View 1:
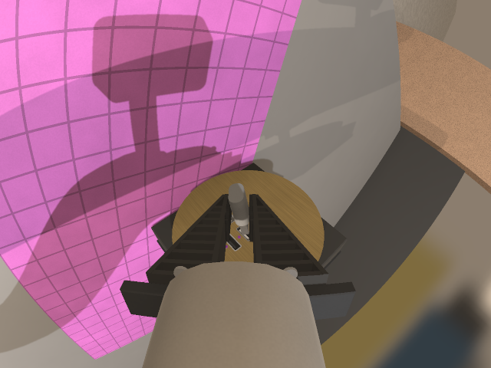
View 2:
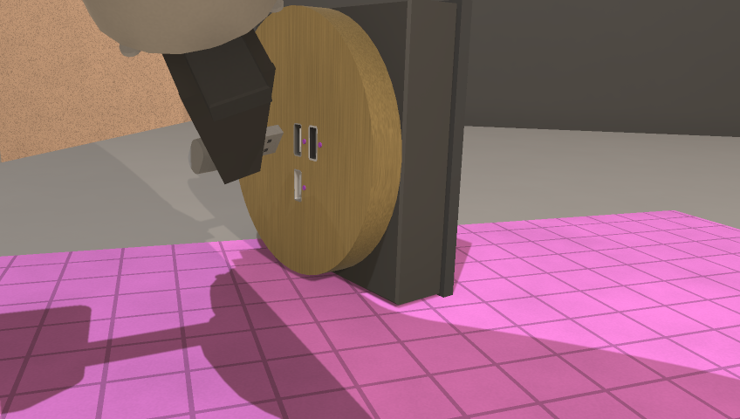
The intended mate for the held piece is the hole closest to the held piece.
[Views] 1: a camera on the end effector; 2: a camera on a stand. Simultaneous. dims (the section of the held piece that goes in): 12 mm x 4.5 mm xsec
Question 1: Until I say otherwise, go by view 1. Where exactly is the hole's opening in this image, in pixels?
(245, 232)

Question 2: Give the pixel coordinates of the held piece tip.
(245, 226)

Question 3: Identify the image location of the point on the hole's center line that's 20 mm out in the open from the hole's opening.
(244, 217)

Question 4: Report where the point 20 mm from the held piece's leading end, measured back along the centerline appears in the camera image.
(240, 208)

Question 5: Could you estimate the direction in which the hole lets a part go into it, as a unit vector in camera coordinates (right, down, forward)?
[0.00, 0.65, 0.76]

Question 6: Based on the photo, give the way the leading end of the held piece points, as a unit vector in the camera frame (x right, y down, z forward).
[0.15, 0.67, 0.73]

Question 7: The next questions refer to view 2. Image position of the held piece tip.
(276, 138)

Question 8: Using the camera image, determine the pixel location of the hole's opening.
(297, 139)

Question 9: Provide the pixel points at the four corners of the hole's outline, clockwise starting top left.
(294, 124), (300, 125), (300, 156), (294, 154)

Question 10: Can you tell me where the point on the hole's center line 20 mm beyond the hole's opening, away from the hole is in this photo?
(253, 142)

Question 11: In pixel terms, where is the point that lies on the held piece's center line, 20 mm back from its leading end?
(232, 148)

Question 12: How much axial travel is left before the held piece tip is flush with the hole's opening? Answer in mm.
9.8 mm

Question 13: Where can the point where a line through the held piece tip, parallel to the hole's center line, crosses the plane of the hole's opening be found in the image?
(298, 137)

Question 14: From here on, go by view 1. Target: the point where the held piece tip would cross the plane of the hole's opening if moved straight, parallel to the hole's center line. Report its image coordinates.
(245, 234)

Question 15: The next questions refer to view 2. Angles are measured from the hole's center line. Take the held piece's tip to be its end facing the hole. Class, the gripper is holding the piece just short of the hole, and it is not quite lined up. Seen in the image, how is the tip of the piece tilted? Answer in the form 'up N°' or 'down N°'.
up 8°

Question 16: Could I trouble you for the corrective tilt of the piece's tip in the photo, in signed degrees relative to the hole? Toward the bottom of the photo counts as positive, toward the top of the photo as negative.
+8°

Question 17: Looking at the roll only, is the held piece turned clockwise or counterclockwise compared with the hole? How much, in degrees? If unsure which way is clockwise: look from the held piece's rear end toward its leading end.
41° clockwise

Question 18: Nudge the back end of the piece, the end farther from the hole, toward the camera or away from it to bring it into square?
Away from it

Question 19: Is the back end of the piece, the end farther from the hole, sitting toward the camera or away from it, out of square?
Toward the camera

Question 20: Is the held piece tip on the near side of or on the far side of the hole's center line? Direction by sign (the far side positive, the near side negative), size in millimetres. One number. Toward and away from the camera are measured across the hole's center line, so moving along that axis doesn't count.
-0.5
